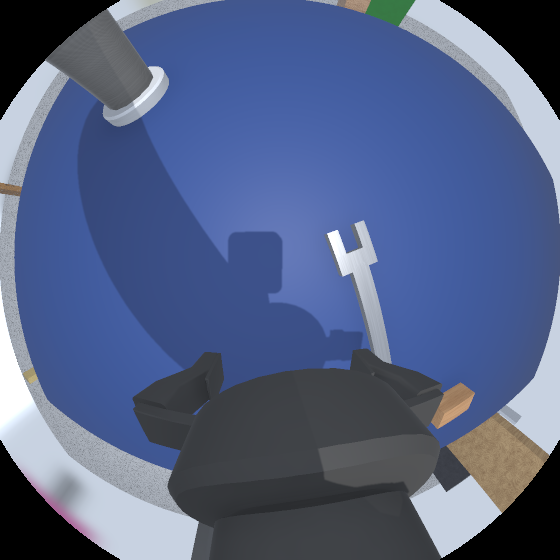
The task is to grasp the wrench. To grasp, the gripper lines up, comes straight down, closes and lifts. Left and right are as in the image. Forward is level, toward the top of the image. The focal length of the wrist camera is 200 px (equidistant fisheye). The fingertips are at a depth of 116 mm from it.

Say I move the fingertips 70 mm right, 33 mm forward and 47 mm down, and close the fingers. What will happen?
It's held firmly, and lifts cleanly.

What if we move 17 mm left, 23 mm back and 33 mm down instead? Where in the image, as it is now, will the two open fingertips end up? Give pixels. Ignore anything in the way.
(214, 368) and (313, 368)

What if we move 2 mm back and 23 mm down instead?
(229, 352) and (339, 350)
